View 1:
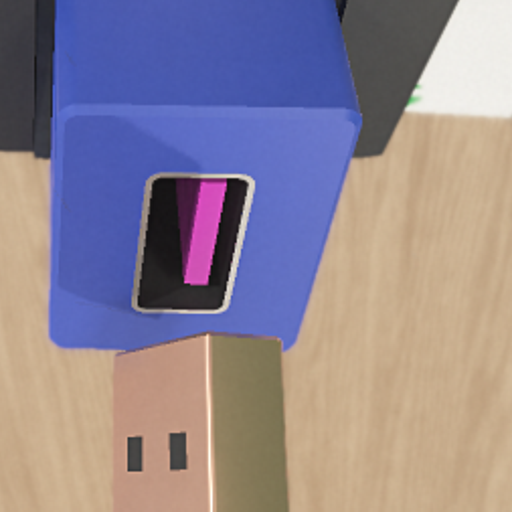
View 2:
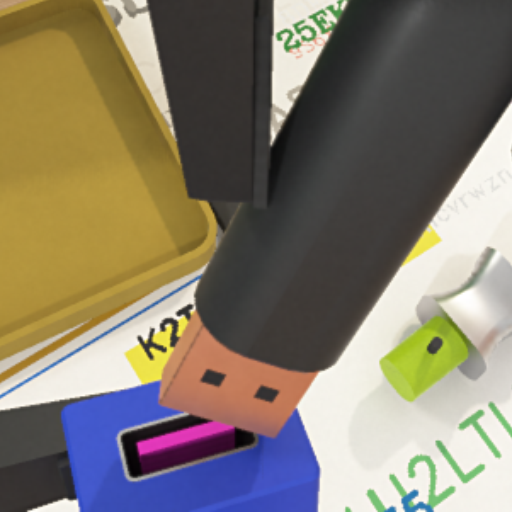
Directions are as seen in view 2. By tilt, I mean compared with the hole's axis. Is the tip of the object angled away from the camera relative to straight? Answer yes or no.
no

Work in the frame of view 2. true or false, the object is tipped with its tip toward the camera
true

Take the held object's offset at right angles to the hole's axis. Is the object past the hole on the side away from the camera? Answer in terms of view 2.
Yes

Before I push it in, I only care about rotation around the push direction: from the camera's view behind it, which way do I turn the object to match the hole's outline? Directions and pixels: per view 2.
Counterclockwise

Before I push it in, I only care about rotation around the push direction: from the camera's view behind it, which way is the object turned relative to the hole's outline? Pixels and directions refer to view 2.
Clockwise

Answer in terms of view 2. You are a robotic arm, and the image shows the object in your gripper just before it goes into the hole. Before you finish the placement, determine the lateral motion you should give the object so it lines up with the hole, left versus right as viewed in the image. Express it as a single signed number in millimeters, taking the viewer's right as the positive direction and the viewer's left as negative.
-3 mm

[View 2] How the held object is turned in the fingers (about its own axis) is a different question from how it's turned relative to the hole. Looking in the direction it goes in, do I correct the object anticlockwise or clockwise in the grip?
clockwise

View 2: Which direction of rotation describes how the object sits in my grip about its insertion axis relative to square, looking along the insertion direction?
Counterclockwise

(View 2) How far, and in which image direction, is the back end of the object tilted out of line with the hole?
24° to the right
